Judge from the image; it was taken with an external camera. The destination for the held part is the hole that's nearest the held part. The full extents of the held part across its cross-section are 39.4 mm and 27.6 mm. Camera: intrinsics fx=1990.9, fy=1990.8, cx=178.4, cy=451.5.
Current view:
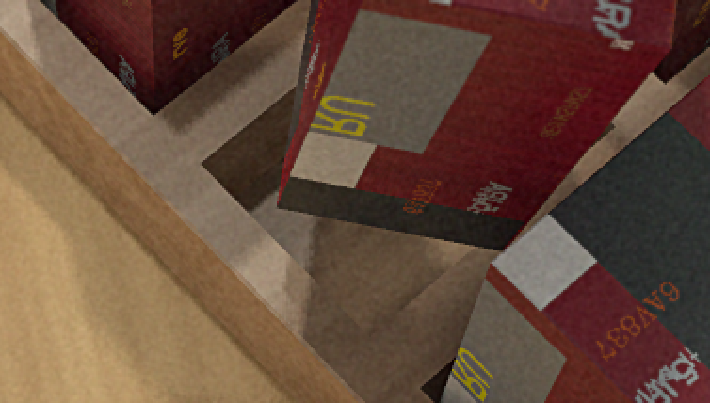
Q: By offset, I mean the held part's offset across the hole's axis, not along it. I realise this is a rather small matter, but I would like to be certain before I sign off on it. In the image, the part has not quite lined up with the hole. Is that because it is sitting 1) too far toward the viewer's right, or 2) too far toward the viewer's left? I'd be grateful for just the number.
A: 2

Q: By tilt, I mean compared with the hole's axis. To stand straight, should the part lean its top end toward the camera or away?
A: away

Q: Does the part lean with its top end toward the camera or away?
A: toward

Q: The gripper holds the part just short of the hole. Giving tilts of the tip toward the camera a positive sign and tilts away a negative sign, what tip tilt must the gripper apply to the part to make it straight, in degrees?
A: +4°

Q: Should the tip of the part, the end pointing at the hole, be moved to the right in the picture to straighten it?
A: Yes

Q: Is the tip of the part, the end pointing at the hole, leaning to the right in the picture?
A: No

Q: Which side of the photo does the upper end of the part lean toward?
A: The right.

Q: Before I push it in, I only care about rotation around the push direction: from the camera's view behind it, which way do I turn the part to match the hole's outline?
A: Clockwise
